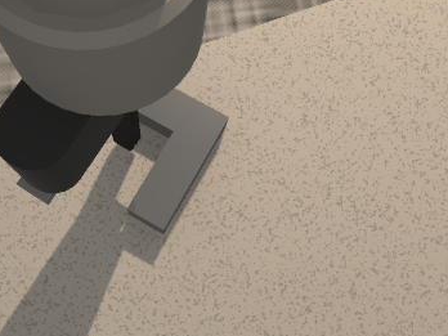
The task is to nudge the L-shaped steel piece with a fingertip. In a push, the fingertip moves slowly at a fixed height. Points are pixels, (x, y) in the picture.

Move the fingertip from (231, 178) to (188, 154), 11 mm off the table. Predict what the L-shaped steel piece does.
It slides along with almost no turn.
